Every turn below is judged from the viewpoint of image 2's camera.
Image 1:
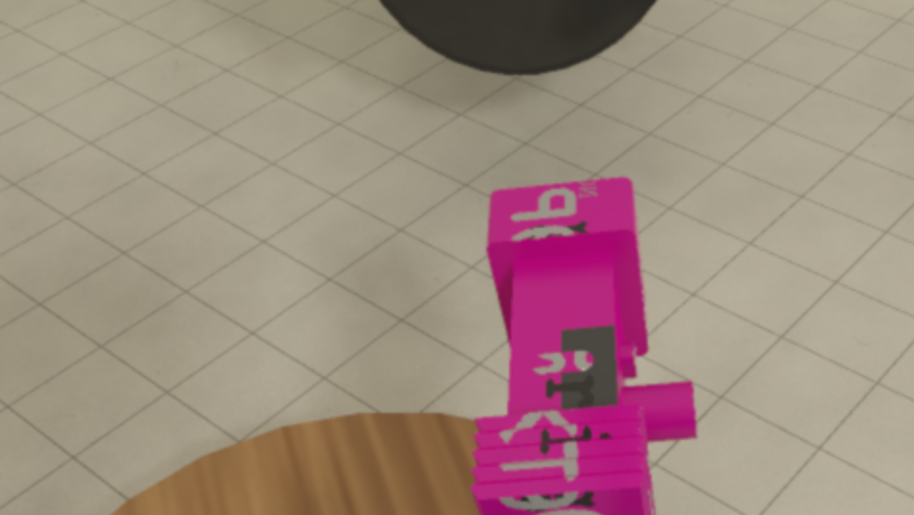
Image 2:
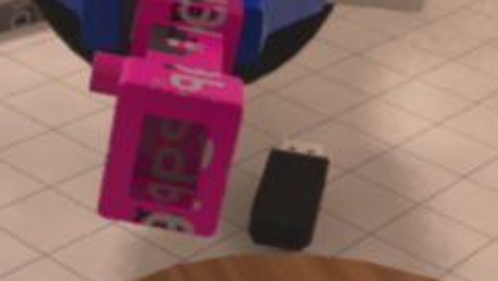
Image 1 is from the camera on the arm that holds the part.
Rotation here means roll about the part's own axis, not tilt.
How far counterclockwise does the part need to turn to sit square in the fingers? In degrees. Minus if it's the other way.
6
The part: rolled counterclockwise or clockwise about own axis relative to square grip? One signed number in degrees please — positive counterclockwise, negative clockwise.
-6
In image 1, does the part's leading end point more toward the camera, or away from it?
Away
